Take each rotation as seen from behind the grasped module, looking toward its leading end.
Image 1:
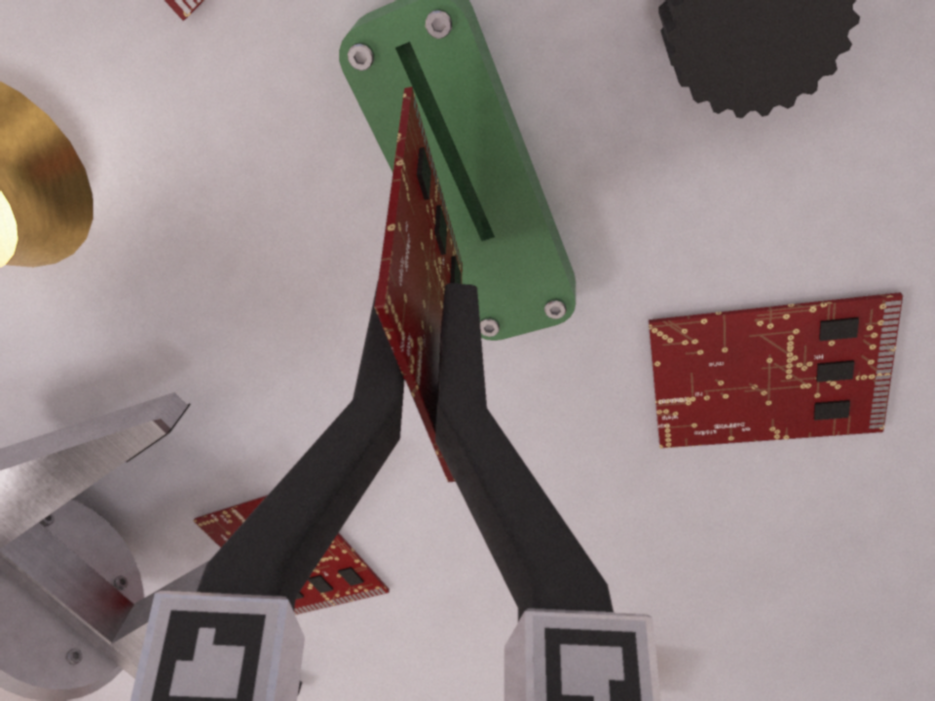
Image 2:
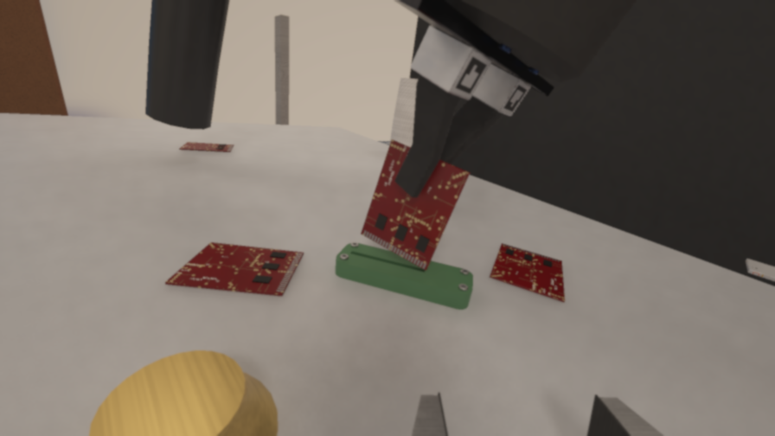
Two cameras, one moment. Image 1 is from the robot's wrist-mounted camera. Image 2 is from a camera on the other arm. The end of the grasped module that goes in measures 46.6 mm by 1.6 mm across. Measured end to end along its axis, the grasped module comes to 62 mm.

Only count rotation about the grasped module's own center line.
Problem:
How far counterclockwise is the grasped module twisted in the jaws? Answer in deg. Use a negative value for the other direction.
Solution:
17
